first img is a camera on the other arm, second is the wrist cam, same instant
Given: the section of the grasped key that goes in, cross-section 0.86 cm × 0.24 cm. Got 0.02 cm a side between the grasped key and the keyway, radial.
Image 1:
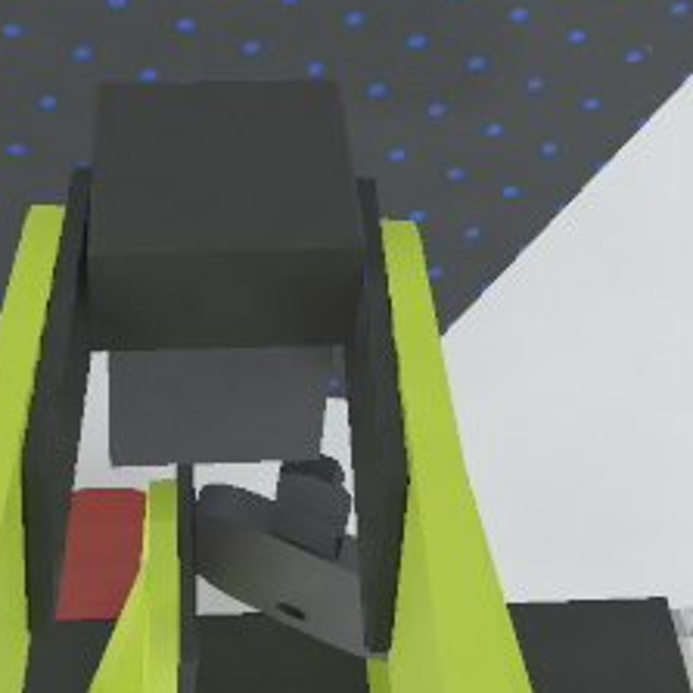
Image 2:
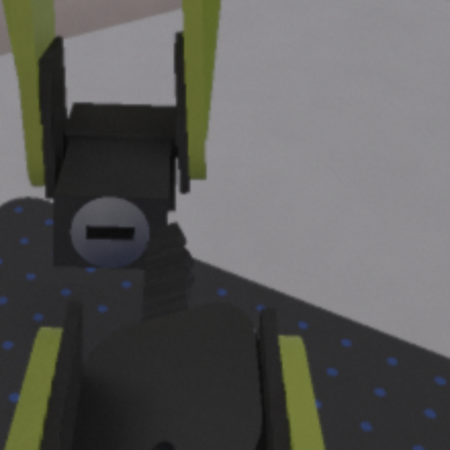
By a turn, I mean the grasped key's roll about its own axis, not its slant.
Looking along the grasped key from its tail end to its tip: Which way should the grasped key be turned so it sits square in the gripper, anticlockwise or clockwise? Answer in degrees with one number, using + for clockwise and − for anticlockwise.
22

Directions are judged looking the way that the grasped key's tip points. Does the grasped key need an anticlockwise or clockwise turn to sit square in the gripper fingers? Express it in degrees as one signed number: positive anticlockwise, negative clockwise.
-22

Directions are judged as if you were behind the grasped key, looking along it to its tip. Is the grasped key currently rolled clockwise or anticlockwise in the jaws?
Anticlockwise
